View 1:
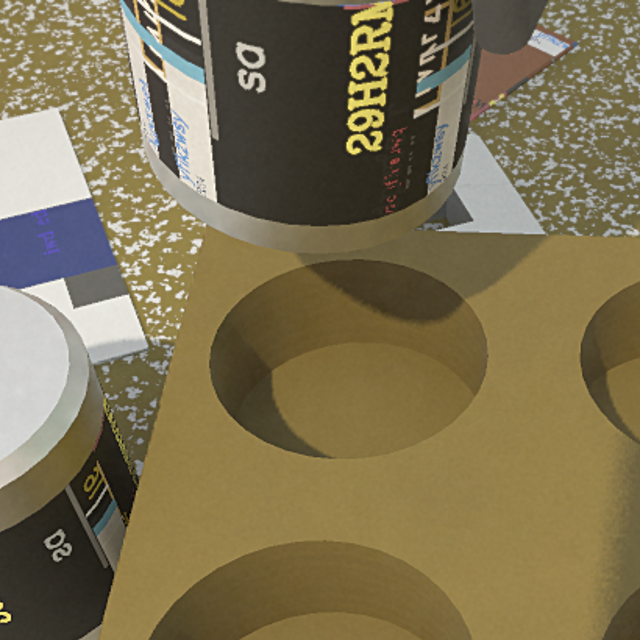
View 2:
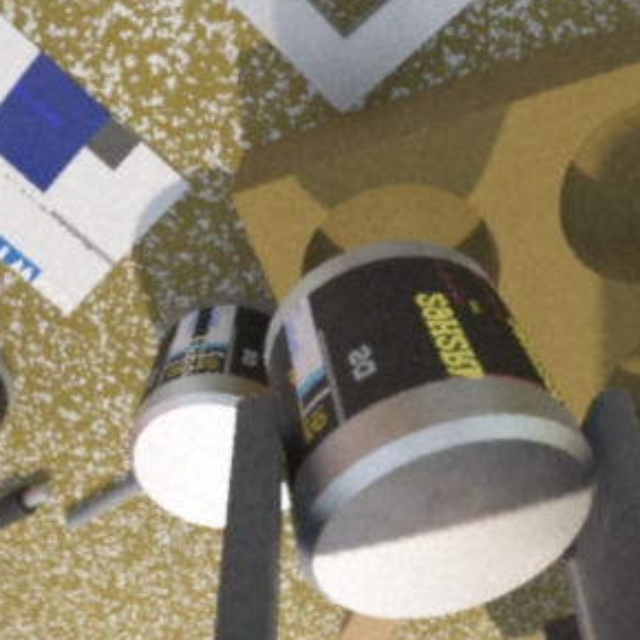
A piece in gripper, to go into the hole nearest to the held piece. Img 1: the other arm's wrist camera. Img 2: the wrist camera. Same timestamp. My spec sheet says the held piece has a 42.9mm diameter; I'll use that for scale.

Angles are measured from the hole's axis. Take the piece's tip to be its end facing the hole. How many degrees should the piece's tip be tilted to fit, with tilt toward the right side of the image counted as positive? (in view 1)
6°

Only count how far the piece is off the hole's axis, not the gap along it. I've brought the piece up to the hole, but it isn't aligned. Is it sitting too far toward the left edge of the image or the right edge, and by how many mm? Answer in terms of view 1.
The left edge, 2.6 mm

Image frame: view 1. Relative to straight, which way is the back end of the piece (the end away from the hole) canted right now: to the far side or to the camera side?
Camera side

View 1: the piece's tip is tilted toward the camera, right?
no

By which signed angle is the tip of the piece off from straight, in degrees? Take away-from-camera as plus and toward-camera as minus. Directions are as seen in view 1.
+8°

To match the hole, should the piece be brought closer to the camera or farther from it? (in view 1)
Closer
